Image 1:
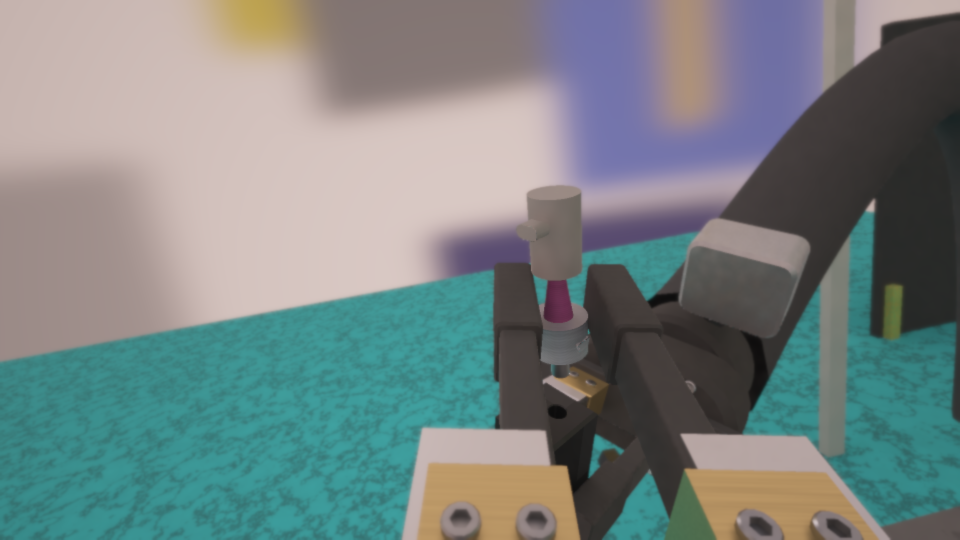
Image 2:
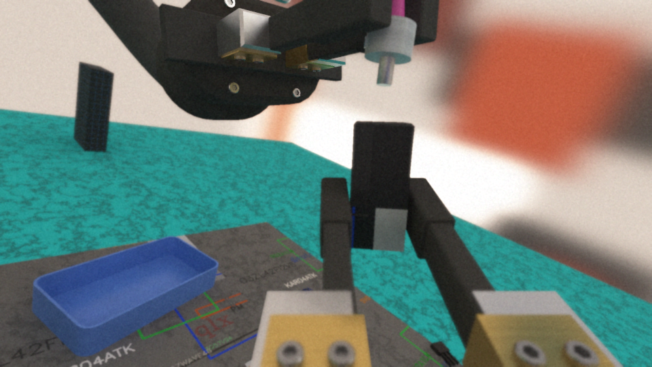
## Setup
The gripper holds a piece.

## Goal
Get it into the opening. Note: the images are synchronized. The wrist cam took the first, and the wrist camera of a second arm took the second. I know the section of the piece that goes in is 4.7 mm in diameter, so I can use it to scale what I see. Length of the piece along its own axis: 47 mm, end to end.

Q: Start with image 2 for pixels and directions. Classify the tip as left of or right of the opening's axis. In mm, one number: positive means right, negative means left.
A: 1.3
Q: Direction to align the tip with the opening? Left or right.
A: left
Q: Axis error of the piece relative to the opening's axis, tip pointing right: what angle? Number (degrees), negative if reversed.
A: -4
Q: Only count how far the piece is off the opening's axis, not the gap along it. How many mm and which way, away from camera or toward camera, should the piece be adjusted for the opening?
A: 1.4 mm away from the camera.
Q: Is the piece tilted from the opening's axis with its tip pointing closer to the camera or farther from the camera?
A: closer
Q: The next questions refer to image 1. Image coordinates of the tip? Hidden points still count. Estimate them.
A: (560, 372)
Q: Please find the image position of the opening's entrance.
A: (557, 411)
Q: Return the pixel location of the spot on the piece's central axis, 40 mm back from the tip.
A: (554, 224)
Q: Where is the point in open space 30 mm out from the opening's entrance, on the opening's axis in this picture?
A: (567, 311)
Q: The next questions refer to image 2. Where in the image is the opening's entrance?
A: (377, 121)
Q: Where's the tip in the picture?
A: (383, 85)
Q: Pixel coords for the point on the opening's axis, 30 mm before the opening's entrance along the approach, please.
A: (383, 17)
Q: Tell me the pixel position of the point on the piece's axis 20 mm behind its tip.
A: (393, 14)
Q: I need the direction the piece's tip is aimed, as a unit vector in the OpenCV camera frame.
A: [-0.11, 0.98, 0.15]
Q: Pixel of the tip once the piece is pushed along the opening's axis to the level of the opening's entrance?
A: (381, 122)
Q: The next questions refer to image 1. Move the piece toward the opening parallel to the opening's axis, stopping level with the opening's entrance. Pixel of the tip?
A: (557, 406)
